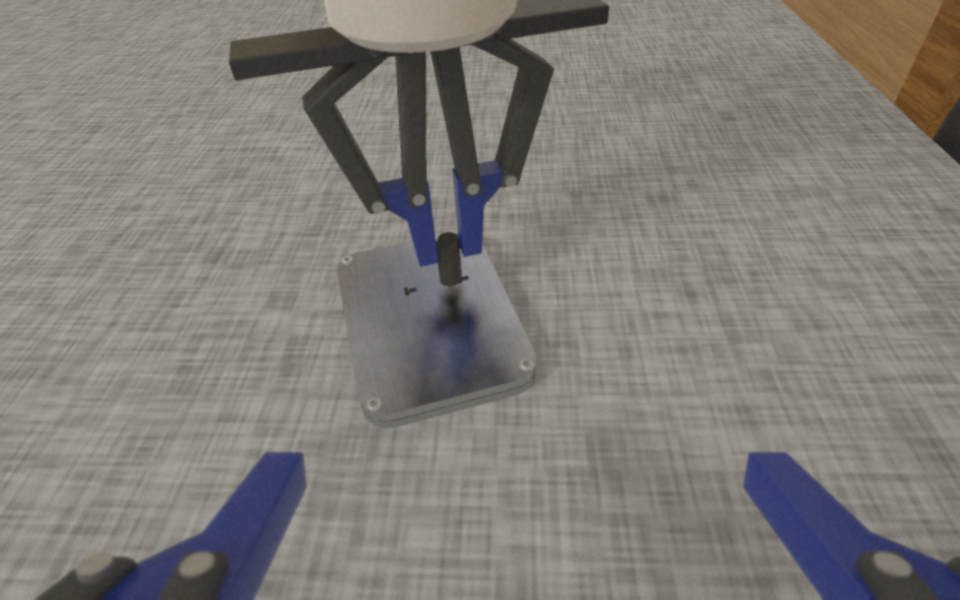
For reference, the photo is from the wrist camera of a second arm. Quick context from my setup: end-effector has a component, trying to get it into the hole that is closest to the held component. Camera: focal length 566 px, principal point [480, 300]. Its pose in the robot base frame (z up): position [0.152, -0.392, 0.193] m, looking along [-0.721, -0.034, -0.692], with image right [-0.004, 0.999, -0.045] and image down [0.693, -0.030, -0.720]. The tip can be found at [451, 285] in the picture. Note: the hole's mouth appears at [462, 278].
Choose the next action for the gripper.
Twist the component 27.4 degrees counterclockwise, as seen from its rear end. Shift the component 5.2 mm right and 3.9 mm away from the camera. Then guide it straight in.
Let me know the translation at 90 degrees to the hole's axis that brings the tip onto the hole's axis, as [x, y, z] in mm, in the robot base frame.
[-4.4, 4.8, 0.0]
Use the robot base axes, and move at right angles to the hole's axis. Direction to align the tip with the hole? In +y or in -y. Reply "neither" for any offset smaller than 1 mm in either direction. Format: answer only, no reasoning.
+y
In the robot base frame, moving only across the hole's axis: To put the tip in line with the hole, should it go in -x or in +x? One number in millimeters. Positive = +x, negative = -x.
-4.4
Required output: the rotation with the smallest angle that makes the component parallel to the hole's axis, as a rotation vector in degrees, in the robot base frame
[0, 0, 0]
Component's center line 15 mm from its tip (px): [449, 259]
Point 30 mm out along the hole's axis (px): [458, 224]
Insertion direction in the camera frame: [0.04, 0.72, 0.69]
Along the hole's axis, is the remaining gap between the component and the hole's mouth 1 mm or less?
Yes
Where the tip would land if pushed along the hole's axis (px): [451, 285]
